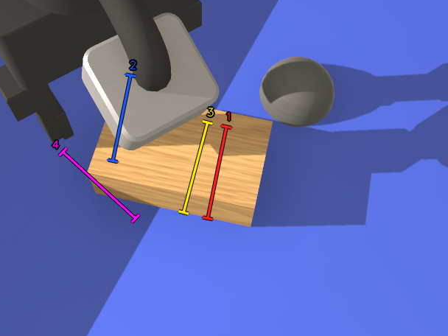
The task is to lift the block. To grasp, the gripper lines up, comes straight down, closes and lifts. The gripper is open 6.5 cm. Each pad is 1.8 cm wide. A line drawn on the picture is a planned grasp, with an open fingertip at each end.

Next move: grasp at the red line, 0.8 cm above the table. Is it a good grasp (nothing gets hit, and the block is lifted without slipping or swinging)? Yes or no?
Yes
